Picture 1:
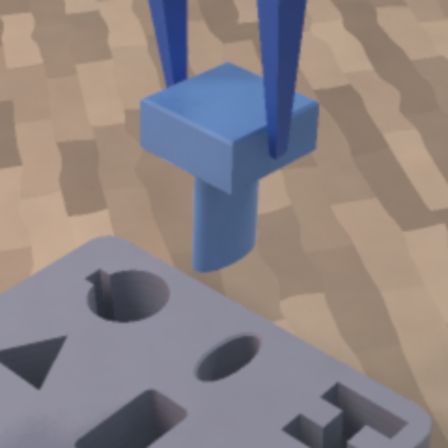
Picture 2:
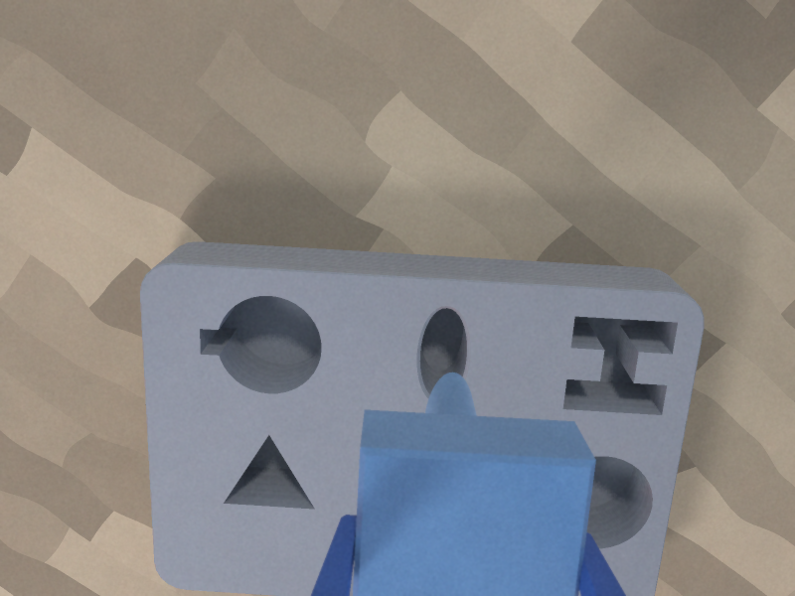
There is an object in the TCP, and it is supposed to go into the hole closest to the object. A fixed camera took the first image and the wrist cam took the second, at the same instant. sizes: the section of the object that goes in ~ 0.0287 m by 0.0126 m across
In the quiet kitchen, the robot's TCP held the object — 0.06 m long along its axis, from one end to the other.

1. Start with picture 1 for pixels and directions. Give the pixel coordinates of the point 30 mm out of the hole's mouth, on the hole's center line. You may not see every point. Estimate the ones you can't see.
x=225, y=291
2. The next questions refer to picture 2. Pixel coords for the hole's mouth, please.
x=443, y=356
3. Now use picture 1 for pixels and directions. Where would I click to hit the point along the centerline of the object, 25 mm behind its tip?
x=226, y=194
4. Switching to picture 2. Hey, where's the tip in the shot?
x=448, y=425
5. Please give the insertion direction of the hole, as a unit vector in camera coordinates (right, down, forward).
[0.03, -0.31, 0.95]
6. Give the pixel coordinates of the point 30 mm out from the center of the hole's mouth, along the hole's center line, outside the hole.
x=446, y=398
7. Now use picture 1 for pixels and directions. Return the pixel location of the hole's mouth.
x=228, y=356
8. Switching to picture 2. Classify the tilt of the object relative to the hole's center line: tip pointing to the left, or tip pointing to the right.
Left
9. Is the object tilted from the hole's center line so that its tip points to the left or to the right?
Left
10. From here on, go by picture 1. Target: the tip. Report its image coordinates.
x=224, y=256
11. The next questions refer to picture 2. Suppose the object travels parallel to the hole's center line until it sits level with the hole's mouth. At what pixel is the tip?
x=444, y=356
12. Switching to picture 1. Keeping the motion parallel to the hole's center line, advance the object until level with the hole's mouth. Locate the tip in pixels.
x=229, y=356
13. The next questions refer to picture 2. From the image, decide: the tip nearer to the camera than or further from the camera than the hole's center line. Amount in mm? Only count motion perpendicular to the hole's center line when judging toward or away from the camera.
0.0 mm
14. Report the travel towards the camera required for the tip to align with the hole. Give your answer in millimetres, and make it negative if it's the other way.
0.0
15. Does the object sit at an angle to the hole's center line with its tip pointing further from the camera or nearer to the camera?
Further
